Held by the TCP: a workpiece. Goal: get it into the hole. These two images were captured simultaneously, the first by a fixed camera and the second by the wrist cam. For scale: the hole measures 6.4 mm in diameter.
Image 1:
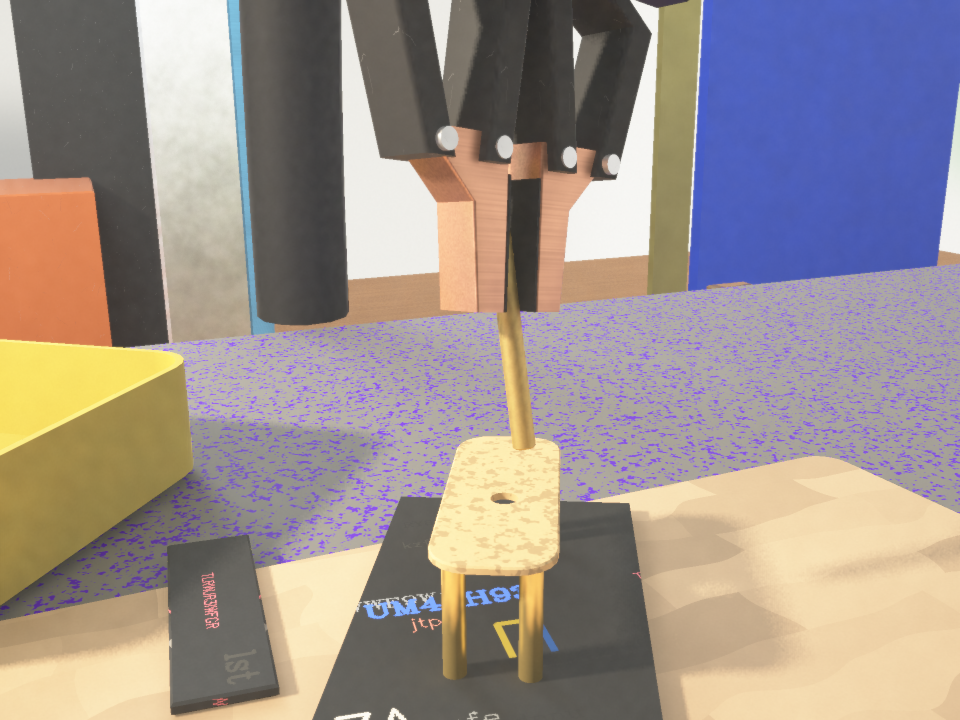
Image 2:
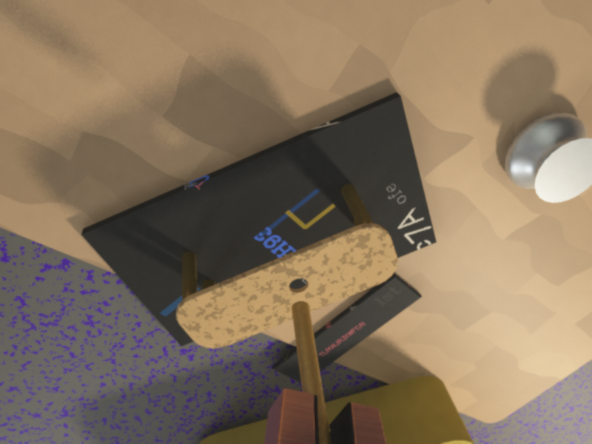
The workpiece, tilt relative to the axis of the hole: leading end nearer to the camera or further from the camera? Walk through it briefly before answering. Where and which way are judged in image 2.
Leading end at (300, 305)
30 mm back along its center line: (314, 404)
If it were straight, that would be at (323, 393)
The difference has a component of 9.8 px further from the camera
At about 2.24 px/mm, that's 9.8 / 2.24 = 4.4 mm
Its rear end leans asin(4.4 / 30) = 8° that way, so its leading end points nearer to the camera
=> nearer
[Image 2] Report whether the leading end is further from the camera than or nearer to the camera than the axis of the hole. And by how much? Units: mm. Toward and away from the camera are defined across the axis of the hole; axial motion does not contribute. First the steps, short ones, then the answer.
Image 2: leading end at (300, 305), hole at (298, 285)
Image 1: leading end at (524, 447), hole at (504, 498)
Let g be the gap along the axis, d the offset away from image 2's camera, and s the offset to the right in image 2
s ≈ -1.2 mm
In image 2 it looks 5.7 mm out along the axis: 0.71 g + 0.7 d = 5.7
In image 1 it looks 4.5 mm across the axis (right is positive): -0.97 d - 0.23 s = 4.5
Solving: g = 12.3 mm, d = -4.4 mm
=> 4.4 mm nearer
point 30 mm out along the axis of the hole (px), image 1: (504, 372)
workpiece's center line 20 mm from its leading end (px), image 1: (513, 360)
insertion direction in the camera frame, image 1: [0.01, 0.96, 0.27]
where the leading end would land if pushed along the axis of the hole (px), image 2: (292, 277)
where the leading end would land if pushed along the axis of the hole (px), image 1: (524, 498)
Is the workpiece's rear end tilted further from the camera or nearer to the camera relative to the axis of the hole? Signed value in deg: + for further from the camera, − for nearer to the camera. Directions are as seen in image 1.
7
